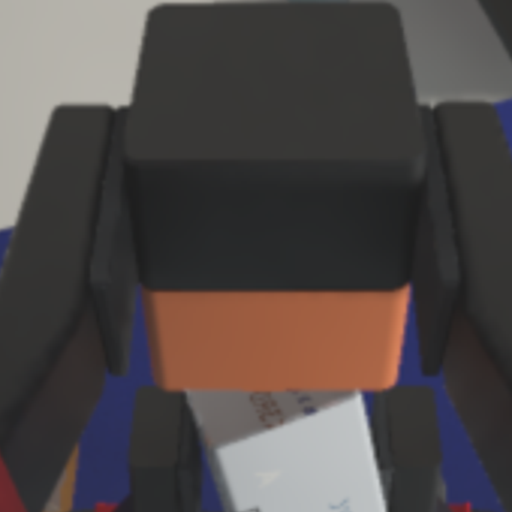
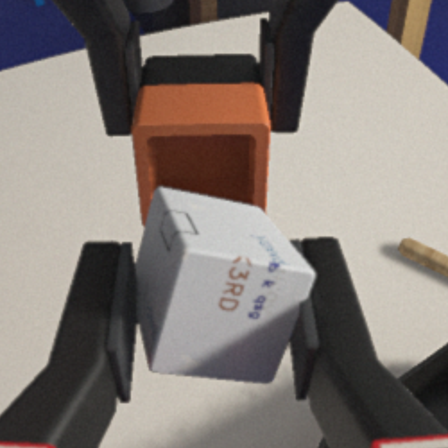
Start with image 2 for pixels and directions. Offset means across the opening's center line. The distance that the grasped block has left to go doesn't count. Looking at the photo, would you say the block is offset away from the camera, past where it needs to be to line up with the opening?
Yes
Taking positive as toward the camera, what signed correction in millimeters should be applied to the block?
+2.5 mm
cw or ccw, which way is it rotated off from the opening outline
cw
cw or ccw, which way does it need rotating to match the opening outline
ccw
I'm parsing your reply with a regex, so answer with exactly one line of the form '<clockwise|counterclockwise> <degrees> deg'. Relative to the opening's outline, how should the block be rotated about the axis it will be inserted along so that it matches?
counterclockwise 19 deg
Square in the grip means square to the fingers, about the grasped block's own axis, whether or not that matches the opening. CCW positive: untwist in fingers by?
+17°
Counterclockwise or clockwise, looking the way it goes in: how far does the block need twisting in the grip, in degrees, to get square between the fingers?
counterclockwise, 17 degrees
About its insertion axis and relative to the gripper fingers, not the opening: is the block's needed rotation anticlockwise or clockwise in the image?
anticlockwise
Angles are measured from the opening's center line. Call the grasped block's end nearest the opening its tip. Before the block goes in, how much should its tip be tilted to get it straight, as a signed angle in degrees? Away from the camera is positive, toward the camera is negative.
-18°
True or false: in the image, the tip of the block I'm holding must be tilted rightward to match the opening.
True
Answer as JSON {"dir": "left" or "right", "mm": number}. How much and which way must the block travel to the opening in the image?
{"dir": "right", "mm": 1.6}
